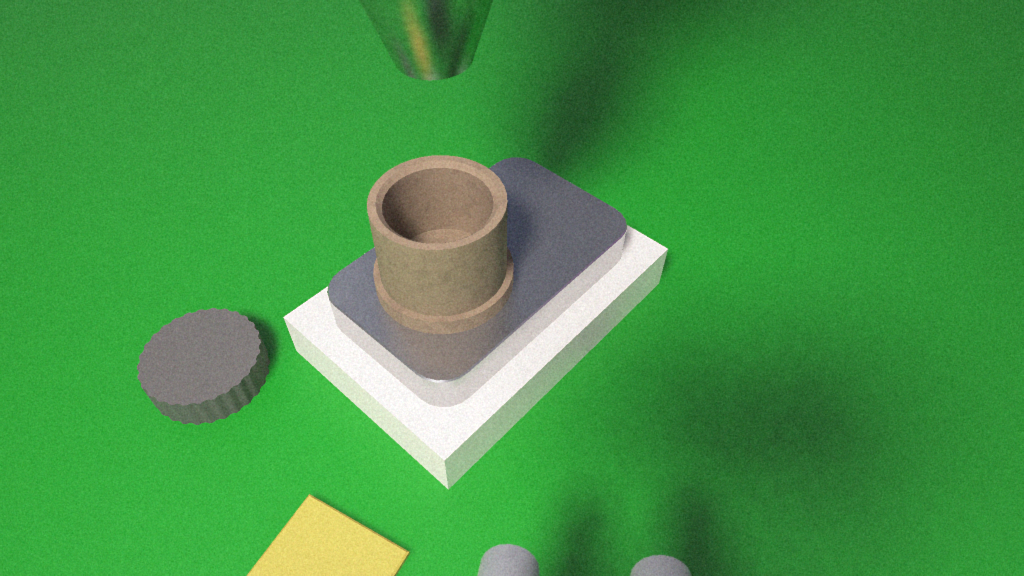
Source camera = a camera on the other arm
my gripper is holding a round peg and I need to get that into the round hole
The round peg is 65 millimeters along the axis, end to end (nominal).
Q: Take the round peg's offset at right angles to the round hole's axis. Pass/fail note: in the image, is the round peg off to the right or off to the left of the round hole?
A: Off to the right
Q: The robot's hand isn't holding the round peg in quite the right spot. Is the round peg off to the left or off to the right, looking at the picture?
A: It's off to the right.
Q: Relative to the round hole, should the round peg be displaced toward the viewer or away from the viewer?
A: Away from the viewer
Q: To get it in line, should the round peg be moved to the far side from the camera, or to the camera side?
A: To the far side from the camera, 4.8 mm.
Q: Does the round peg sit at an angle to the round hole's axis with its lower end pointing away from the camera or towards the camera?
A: Towards
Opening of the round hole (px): [437, 199]
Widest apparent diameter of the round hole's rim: 112 px
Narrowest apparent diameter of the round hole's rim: 75 px
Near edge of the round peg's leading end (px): [435, 80]
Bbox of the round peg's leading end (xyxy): [394, 40, 472, 80]
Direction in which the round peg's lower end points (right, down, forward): [0.00, 0.68, 0.73]
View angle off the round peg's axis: 61 degrees
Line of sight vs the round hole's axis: 48 degrees
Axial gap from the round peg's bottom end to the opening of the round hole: 44.2 mm
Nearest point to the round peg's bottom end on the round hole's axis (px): [423, 48]
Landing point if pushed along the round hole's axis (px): [446, 211]
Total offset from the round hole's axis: 5.2 mm
